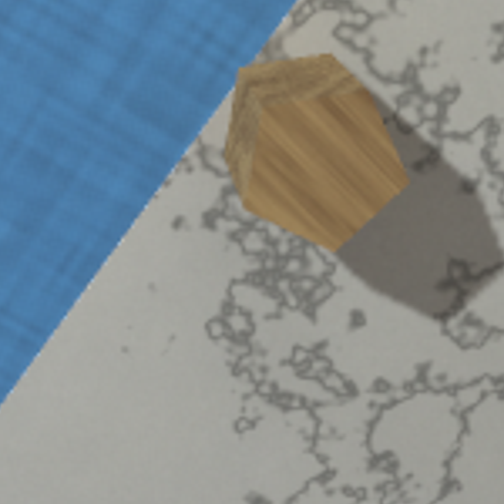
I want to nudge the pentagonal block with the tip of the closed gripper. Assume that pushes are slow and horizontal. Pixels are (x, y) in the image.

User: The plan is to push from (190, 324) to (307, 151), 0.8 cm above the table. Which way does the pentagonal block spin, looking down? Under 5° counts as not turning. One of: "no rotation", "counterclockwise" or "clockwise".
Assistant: counterclockwise
